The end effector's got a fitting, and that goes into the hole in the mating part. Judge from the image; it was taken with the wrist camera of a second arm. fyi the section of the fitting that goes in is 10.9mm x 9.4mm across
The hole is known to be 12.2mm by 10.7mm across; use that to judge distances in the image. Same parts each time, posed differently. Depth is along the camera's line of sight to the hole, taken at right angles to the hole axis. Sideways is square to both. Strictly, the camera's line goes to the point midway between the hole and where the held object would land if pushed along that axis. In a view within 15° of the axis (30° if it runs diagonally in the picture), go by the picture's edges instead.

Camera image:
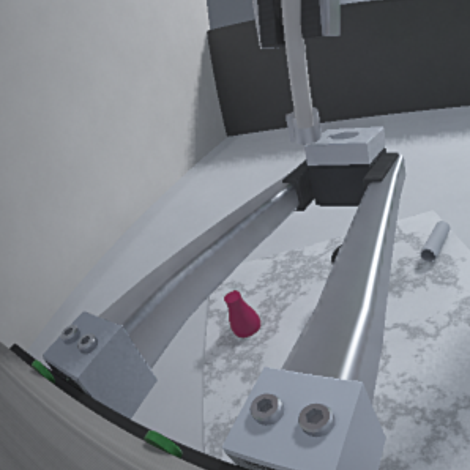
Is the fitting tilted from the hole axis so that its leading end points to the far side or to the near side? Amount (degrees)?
12 degrees to the far side
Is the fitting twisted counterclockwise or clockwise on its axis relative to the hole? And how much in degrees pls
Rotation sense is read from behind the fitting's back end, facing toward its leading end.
25 degrees counterclockwise
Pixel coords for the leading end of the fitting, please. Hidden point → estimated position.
(308, 138)

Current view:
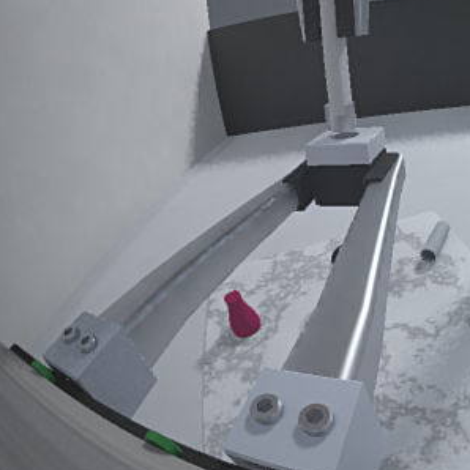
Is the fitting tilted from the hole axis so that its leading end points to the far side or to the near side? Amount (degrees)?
0 degrees
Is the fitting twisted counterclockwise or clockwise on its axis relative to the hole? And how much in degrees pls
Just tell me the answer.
0 degrees
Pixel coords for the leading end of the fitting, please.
(344, 129)

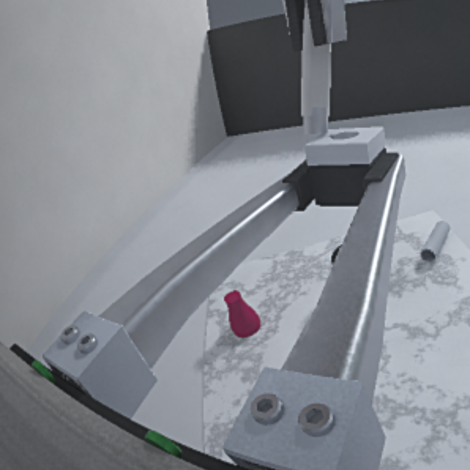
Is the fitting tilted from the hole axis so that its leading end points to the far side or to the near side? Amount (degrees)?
11 degrees to the near side
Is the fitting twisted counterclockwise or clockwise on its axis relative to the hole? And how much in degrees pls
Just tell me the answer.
29 degrees clockwise
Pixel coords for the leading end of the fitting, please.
(316, 133)

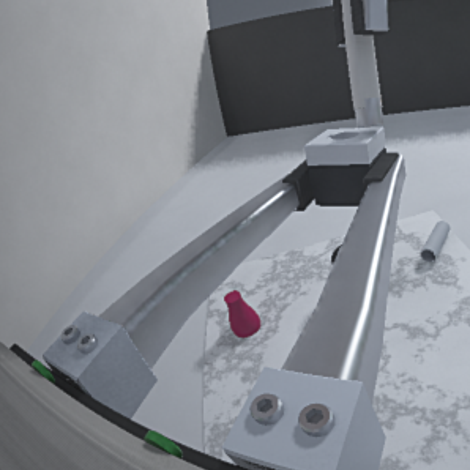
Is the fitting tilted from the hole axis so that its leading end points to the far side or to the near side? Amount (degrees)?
16 degrees to the near side
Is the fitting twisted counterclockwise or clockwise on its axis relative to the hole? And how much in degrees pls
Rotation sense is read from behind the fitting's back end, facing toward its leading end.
28 degrees clockwise
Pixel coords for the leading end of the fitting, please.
(371, 125)

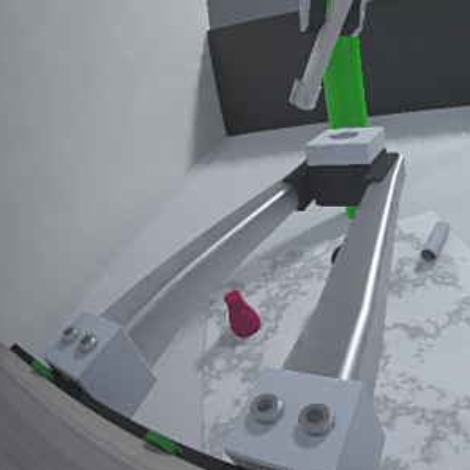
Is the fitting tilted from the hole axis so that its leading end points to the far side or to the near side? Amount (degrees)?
16 degrees to the far side
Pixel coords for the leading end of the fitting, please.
(303, 104)

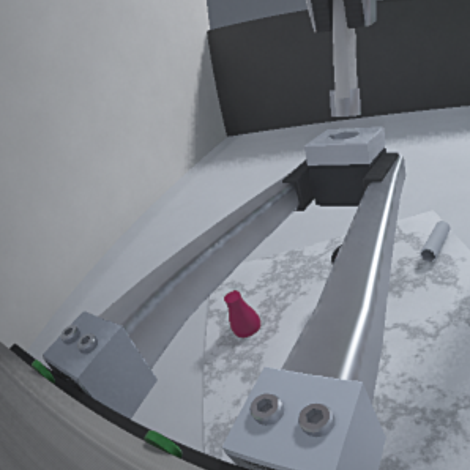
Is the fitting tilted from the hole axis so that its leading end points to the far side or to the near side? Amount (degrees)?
9 degrees to the near side
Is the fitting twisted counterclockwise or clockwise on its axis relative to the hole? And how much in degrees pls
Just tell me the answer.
0 degrees
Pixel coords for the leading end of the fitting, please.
(348, 115)

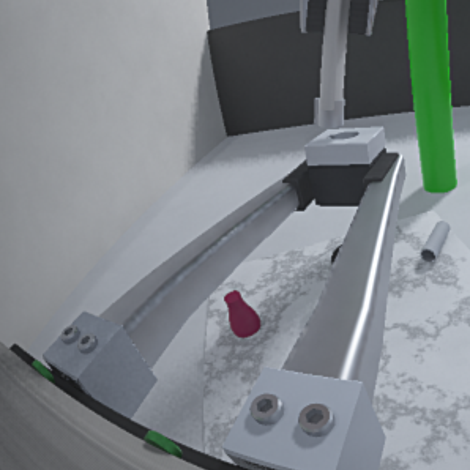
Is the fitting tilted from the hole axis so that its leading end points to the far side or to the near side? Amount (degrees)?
0 degrees
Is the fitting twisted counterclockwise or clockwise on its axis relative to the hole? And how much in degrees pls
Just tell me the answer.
1 degree clockwise
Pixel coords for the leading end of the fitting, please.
(330, 125)
